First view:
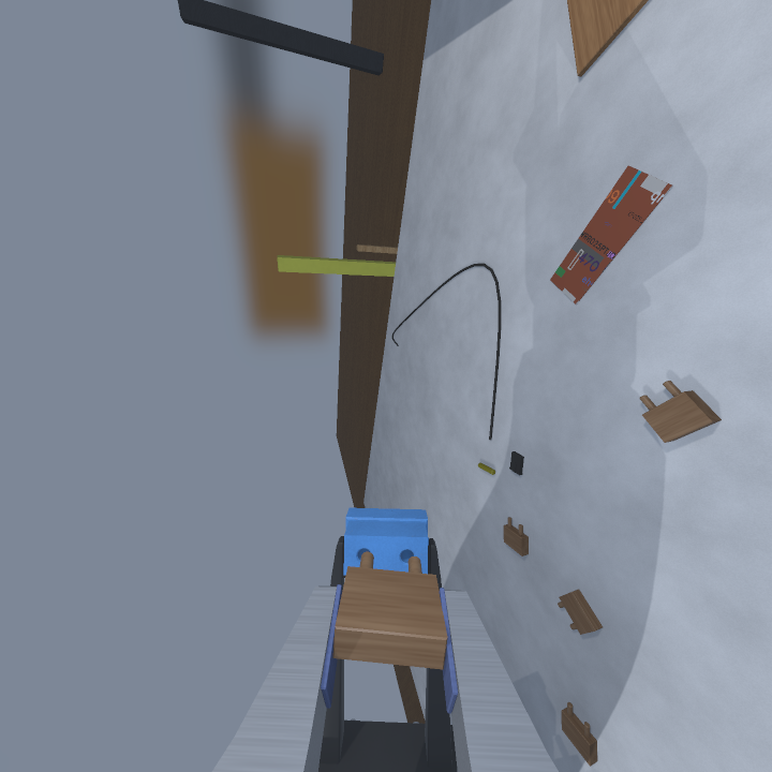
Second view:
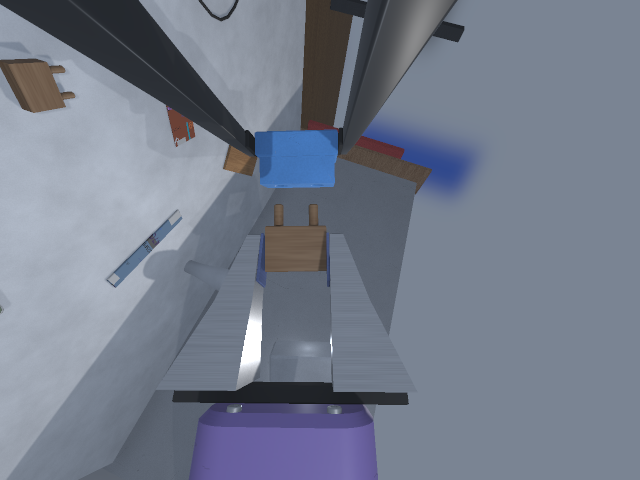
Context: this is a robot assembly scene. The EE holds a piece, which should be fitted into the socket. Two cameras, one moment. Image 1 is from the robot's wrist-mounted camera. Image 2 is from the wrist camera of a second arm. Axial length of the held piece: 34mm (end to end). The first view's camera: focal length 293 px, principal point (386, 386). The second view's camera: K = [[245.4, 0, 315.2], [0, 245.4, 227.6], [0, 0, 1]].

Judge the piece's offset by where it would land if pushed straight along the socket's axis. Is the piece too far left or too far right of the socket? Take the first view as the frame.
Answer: right

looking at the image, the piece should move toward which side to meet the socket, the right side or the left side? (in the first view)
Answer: the left side

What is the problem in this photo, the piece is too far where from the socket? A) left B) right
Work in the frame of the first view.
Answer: B

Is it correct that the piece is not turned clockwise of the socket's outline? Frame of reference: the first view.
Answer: No

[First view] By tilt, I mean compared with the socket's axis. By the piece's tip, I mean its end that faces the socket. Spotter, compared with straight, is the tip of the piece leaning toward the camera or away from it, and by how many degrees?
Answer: Toward the camera, 6.8°

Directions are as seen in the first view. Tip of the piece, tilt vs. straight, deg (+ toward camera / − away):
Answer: 6.8°

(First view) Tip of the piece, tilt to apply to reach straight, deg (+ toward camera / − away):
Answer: -6.8°

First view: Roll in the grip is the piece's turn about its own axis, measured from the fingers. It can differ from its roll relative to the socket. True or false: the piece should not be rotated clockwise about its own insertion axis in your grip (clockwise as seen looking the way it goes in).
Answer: True

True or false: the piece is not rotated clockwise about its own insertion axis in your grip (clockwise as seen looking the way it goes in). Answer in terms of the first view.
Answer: False

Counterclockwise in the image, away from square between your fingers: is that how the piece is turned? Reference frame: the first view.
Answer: No

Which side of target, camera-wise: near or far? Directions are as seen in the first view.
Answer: Near.

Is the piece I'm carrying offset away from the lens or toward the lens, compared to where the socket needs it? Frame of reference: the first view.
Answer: It's offset toward the lens.

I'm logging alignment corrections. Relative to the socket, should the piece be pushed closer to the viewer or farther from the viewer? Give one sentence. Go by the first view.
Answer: It should be pushed farther from the viewer.
